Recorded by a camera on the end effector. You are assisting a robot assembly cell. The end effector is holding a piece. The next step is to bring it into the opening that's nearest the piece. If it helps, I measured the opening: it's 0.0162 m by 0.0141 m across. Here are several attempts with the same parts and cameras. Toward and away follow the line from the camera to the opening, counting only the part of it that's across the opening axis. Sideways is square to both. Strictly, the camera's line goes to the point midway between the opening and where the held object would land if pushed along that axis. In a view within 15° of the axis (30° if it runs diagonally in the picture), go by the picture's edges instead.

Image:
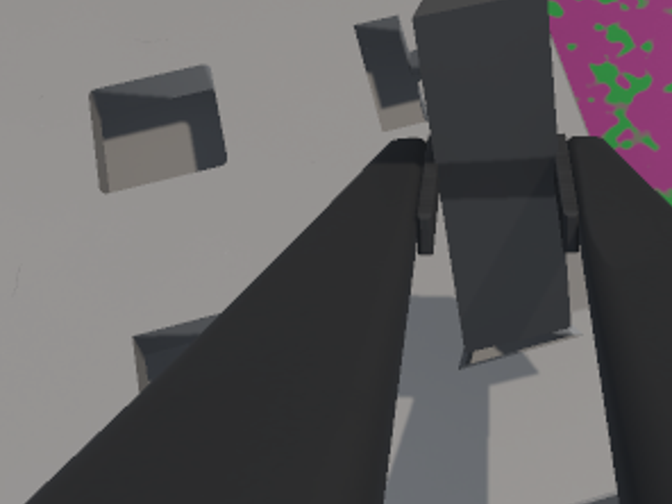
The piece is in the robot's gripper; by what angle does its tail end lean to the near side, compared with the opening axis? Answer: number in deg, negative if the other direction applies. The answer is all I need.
-17

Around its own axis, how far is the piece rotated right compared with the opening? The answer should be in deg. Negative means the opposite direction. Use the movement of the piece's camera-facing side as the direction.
-2

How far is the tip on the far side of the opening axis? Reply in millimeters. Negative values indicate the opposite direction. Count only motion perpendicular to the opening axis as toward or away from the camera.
-3.1

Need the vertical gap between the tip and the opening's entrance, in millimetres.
8.3

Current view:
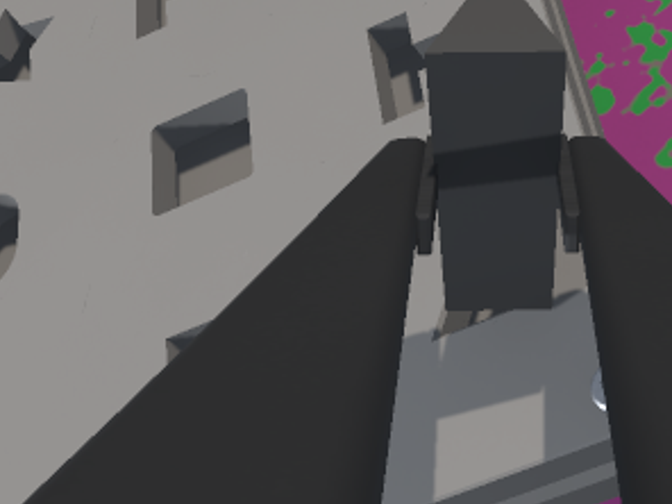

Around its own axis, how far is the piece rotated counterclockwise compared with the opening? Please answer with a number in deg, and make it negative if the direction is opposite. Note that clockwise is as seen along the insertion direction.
-11

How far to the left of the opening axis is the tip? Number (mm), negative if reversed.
-1.9

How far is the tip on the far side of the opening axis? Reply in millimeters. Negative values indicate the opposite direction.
-3.2

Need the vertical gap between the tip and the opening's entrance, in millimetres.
2.7

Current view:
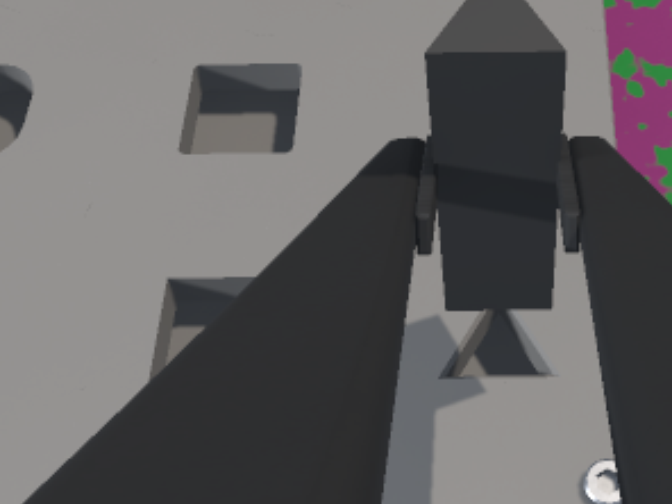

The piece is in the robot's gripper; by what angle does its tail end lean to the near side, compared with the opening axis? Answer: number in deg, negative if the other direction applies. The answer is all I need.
0

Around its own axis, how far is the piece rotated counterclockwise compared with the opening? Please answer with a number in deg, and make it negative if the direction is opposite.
0

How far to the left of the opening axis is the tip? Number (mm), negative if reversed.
0.0

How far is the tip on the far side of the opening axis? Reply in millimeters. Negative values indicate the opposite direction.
0.0

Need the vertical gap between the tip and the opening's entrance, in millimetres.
19.2

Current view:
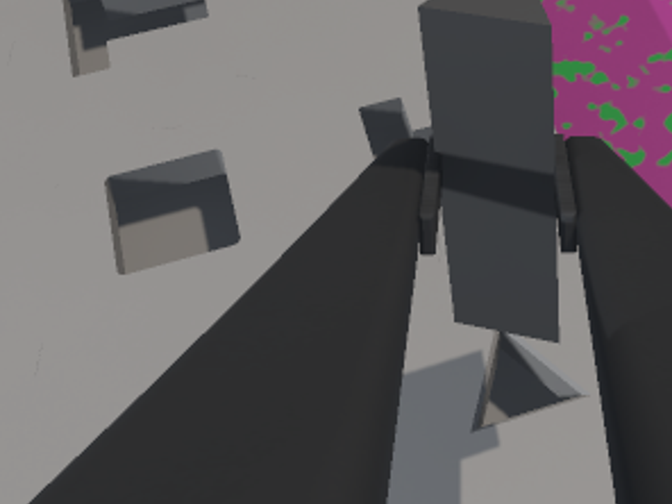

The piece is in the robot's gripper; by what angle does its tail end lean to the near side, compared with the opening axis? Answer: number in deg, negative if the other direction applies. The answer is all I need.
-9

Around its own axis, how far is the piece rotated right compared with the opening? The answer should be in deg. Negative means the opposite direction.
-33

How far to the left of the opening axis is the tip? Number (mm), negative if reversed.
0.9

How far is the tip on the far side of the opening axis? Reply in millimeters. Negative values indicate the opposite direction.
2.2

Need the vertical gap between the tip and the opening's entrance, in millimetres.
18.5

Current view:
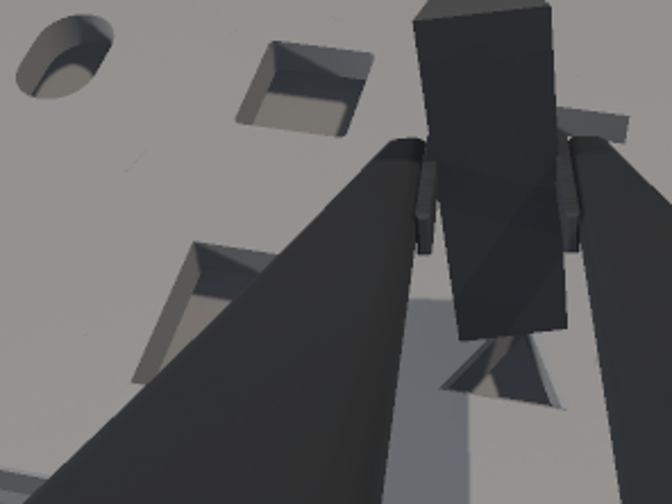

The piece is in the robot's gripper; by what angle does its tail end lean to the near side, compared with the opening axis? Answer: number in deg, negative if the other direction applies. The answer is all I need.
-6

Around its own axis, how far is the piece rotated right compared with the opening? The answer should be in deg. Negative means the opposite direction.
17

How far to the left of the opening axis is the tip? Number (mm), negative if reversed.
-0.3

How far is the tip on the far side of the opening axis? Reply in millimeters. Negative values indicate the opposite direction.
2.9

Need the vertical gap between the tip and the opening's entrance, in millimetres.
10.0
